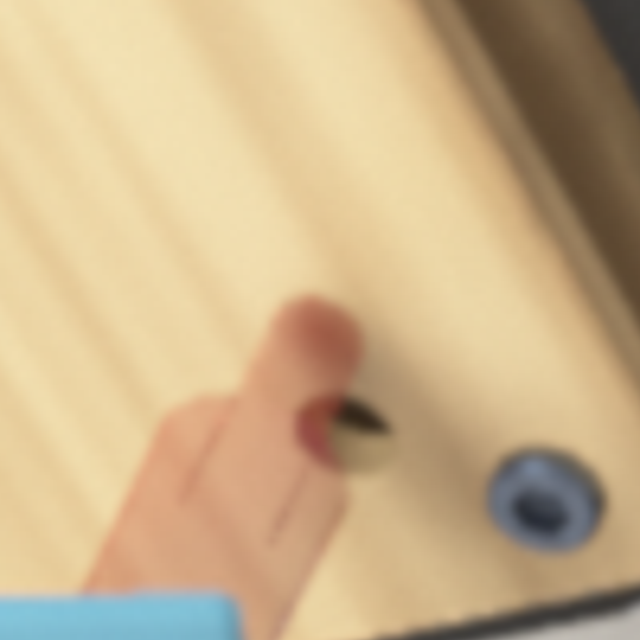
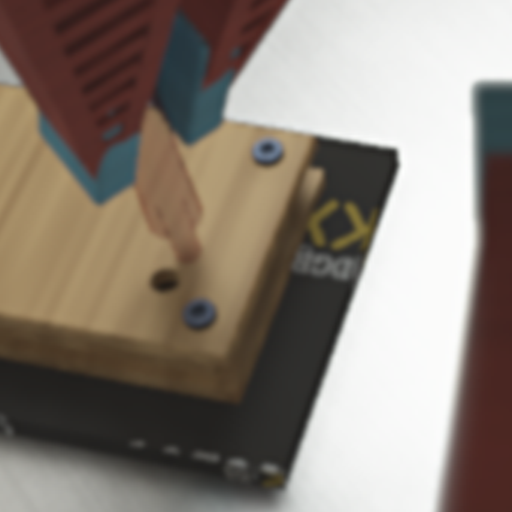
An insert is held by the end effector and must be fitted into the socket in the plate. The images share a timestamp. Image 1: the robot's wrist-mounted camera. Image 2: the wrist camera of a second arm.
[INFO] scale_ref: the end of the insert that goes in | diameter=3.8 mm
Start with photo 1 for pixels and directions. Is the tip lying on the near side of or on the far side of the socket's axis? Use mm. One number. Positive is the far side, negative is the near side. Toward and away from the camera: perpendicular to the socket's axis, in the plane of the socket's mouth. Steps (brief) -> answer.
Photo 1: tip at [320, 331], socket at [344, 435]
Photo 2: tip at [189, 252], socket at [164, 280]
Let g be the gap along the axis, d the offset away from photo 1's camera, and s the offset to the right in photo 1
s ≈ -2.8 mm
In photo 1 it looks -3.4 mm out along the axis: 0.67 g + 0.74 d + 0.01 s = -3.4
In photo 2 it looks 4.4 mm across the axis (right is positive): -1.0 d + 0.09 s = 4.4
Solving: g = 0.1 mm, d = -4.7 mm
So: -4.7
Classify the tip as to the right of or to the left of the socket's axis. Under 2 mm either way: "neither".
left
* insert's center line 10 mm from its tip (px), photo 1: [240, 492]
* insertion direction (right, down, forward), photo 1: [0.40, -0.60, 0.69]
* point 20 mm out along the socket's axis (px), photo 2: [134, 190]
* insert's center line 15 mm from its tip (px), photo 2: [164, 188]
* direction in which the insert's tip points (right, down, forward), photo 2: [0.09, 0.59, 0.80]
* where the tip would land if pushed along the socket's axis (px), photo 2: [189, 253]
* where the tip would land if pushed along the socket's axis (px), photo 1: [321, 328]
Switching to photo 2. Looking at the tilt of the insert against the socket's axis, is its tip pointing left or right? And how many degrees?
2 degrees right
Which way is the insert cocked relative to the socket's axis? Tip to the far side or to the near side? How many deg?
1 degree to the far side
